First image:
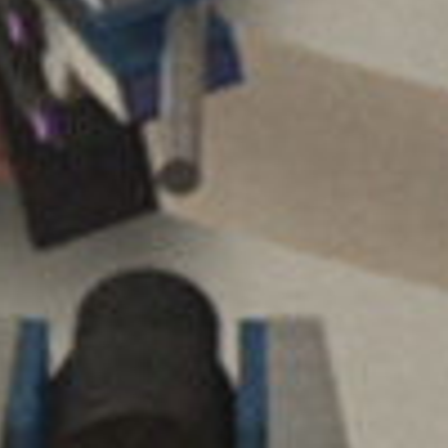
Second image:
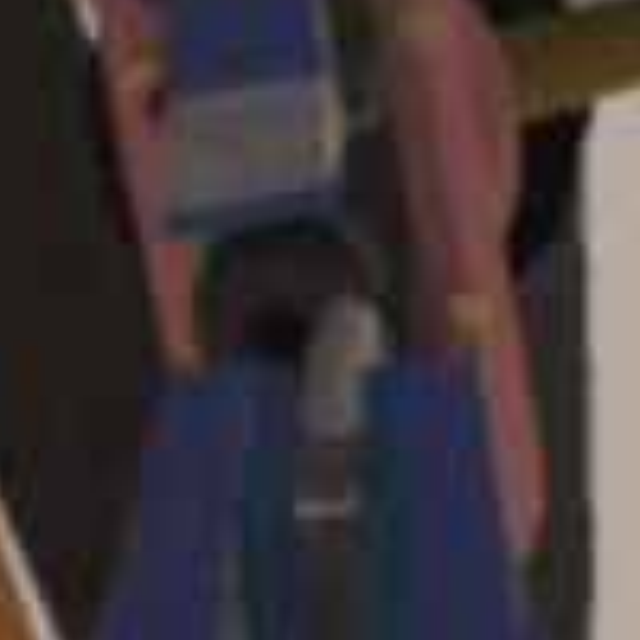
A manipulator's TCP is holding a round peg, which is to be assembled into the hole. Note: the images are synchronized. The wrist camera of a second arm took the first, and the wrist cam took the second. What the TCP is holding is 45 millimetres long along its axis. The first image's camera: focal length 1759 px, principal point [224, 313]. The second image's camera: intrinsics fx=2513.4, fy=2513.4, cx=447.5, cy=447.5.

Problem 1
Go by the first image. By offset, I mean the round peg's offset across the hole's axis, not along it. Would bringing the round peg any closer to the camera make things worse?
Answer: Yes
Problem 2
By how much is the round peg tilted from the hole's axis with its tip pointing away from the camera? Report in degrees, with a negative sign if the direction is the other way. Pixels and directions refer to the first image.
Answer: 0
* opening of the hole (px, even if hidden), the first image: [147, 329]
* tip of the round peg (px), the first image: [179, 177]
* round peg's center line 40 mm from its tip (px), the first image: [186, 13]
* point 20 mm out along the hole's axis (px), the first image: [154, 222]
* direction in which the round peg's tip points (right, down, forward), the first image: [0.00, 0.56, -0.83]
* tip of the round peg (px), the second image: [348, 326]
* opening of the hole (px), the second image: [277, 334]
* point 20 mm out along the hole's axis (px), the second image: [262, 385]
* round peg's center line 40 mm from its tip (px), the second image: [328, 451]
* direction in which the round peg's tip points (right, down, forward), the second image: [-0.01, -0.24, 0.97]
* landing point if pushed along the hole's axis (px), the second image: [354, 287]
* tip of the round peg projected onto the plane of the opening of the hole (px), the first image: [175, 265]
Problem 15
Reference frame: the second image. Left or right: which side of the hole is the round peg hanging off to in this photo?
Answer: right
